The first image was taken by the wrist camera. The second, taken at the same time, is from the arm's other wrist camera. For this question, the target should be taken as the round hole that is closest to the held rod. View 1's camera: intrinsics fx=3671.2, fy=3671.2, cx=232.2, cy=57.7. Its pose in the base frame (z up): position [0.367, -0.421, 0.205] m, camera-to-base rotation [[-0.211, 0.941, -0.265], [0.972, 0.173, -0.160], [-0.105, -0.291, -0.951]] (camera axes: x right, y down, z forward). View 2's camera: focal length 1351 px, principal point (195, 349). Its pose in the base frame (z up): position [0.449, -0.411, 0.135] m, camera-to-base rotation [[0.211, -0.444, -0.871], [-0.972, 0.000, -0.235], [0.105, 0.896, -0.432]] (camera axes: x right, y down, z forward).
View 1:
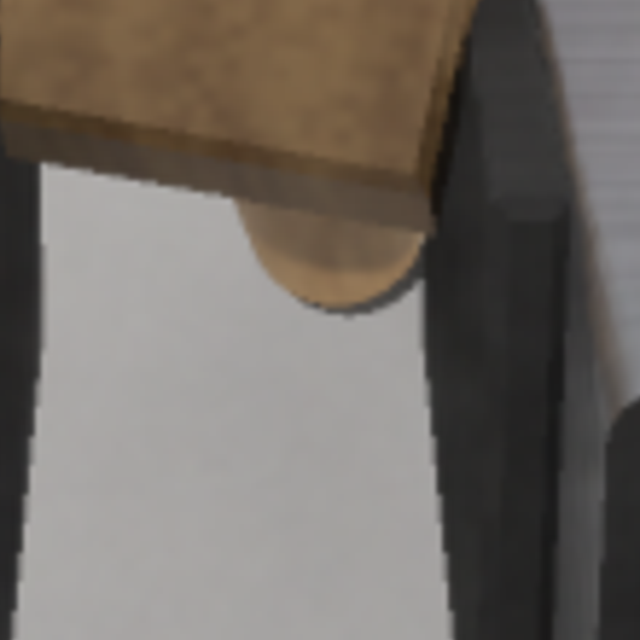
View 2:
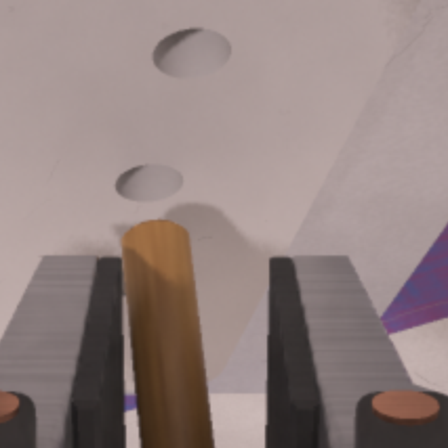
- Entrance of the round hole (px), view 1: (349, 231)
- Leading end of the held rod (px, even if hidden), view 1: (337, 222)
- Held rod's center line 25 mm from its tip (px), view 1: (279, 38)
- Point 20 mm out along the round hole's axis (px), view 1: (308, 95)
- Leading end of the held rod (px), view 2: (154, 233)
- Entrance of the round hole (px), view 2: (149, 183)
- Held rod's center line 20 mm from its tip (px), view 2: (173, 412)
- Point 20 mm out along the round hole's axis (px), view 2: (167, 353)
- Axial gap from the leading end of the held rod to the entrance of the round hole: 7.0 mm
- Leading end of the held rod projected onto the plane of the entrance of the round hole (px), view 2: (148, 176)
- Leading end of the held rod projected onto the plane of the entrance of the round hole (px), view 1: (350, 265)
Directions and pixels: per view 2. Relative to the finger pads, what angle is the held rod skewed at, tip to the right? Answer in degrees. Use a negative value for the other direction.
-6
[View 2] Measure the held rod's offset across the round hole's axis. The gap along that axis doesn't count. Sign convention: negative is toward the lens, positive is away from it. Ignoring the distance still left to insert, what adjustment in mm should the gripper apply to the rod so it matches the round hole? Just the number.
1.5
